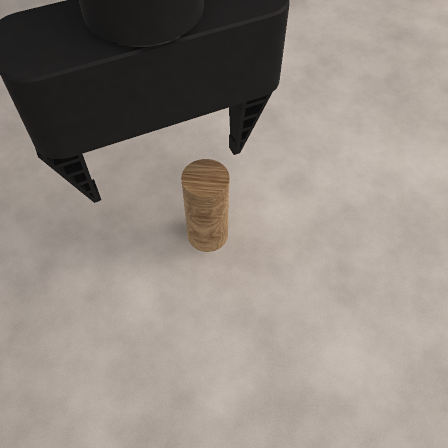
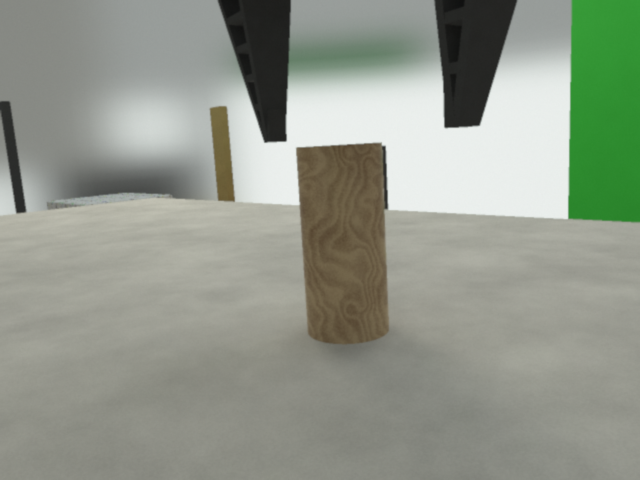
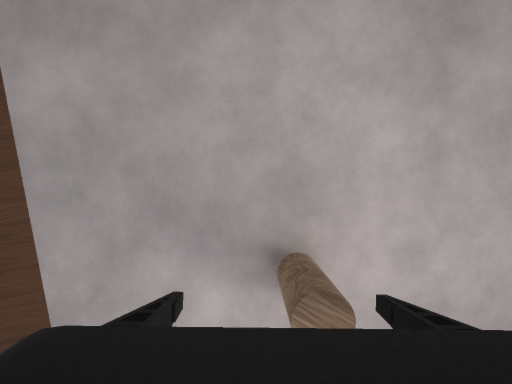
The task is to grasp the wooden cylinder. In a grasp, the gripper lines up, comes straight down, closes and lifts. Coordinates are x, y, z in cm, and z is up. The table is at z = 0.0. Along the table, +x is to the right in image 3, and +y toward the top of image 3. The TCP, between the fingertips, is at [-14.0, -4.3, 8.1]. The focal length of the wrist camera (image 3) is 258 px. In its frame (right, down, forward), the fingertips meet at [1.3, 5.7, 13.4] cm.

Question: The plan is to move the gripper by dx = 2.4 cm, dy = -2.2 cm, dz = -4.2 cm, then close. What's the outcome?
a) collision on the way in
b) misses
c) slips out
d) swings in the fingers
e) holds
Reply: e

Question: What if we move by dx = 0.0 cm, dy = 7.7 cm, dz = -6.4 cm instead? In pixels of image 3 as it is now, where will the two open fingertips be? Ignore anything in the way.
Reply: [205, 161] and [336, 164]

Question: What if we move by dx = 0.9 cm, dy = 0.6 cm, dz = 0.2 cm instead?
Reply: [200, 289] and [395, 292]

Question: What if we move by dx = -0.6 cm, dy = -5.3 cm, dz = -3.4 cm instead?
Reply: [188, 356] and [340, 358]

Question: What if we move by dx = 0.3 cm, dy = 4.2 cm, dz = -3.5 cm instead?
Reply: [201, 212] and [355, 215]

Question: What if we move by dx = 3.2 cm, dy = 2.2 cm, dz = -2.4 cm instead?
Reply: [246, 246] and [409, 249]

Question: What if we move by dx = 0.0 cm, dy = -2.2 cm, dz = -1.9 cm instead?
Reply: [192, 322] and [359, 324]

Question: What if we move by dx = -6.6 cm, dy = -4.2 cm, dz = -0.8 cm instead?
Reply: [67, 370] and [250, 372]
